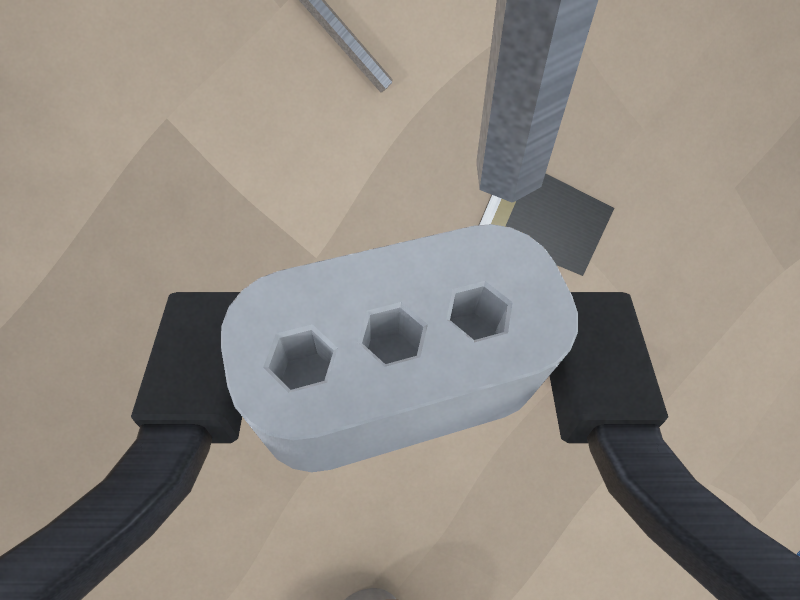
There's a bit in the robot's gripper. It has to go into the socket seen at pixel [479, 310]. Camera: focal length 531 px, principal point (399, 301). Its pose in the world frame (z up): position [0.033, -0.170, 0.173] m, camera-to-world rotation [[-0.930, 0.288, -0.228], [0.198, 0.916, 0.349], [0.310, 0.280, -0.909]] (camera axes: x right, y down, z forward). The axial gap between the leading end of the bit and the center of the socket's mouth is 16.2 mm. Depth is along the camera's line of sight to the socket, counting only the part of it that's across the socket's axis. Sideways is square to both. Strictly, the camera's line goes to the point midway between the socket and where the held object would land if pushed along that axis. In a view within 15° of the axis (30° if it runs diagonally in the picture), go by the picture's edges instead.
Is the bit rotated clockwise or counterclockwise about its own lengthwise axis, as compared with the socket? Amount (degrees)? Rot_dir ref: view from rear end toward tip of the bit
14° counterclockwise
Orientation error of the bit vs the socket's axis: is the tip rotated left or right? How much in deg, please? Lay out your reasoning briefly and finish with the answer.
Tip at (507, 177)
10 mm back along its center line: (529, 74)
If it were straight, that would be at (541, 71)
The difference has a component of 10.8 px left
At about 15.72 px/mm, that's 10.8 / 15.72 = 0.7 mm
Its rear end leans asin(0.7 / 10) = 4° that way, so its tip points right
Answer: 4° right
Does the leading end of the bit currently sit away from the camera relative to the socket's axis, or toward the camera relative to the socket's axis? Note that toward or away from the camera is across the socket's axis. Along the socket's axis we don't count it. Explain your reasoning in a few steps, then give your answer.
Tip at (507, 177), socket at (479, 310)
Gap along the axis ≈ 16.2 mm
Pushed straight in, it lands at (474, 278)
Its miss has a component of 28.4 px away from the camera
Scale that way ≈ 8.14 px/mm
Offset = 28.4 / 8.14 = 3.5 mm
Answer: Away
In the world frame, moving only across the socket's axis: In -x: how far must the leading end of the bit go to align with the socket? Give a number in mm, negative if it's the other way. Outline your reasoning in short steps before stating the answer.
Move right ≈ 1.6 mm, along [-0.74, 0.44, 0.50]
Move away from the camera ≈ -3.5 mm, along [-0.67, -0.52, -0.53]
x: 1.6 × -0.74 + -3.5 × -0.67 = 1.2 mm
Answer: -1.2
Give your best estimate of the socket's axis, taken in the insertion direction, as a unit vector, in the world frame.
[-0.03, 0.73, -0.68]
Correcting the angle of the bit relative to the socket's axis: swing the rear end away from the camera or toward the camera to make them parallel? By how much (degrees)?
3° away
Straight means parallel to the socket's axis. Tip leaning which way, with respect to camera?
Away from the camera.
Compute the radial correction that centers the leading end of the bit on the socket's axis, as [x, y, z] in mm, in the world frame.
[1.1, 2.5, 2.7]
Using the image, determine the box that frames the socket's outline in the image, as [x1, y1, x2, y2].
[451, 285, 508, 337]
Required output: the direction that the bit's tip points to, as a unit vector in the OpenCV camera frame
[0.04, 0.44, 0.89]
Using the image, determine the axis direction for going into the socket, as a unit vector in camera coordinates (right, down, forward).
[-0.04, 0.47, 0.88]
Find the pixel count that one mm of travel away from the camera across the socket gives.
8.4
